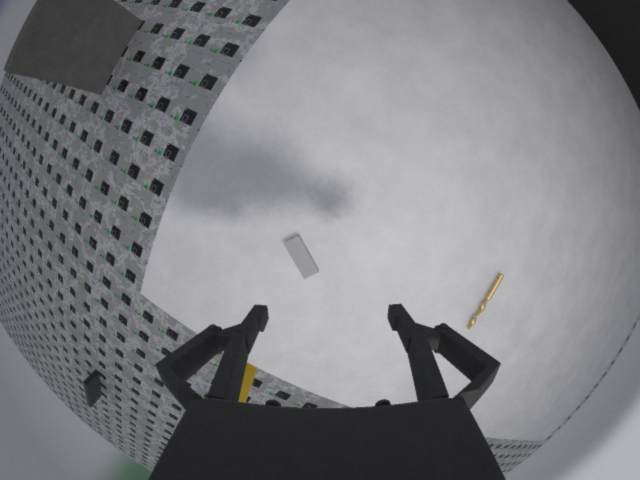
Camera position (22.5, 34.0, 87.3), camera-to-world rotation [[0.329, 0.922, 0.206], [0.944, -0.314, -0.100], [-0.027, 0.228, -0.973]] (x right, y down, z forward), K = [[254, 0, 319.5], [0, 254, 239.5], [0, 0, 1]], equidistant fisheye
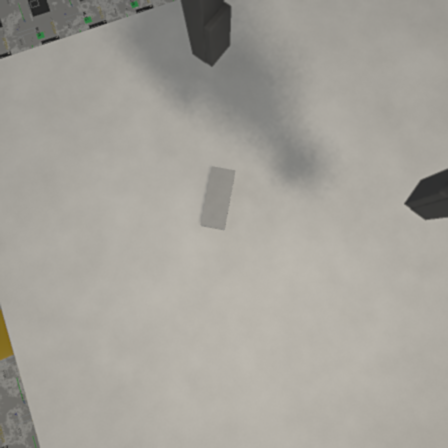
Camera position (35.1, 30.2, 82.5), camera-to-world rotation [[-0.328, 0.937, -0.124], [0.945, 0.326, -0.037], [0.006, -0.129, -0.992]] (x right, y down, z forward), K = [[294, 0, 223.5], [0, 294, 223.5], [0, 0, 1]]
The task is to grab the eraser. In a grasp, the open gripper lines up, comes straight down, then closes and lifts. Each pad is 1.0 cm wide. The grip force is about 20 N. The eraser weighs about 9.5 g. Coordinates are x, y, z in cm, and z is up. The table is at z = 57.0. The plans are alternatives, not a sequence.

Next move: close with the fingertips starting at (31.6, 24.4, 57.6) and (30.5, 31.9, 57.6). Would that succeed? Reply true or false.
true

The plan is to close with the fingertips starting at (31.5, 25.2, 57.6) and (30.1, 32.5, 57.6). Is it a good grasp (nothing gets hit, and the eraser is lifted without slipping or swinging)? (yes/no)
yes

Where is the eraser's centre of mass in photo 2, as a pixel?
(218, 198)

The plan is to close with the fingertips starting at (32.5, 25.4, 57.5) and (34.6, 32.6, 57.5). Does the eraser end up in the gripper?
No.

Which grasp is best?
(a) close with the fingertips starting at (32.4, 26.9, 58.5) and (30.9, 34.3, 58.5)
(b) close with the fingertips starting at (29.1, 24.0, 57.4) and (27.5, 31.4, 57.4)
(b)

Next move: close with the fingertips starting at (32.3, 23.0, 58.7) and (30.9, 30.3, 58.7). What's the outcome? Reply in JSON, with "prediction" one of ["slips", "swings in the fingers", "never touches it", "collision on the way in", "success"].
{"prediction": "never touches it"}
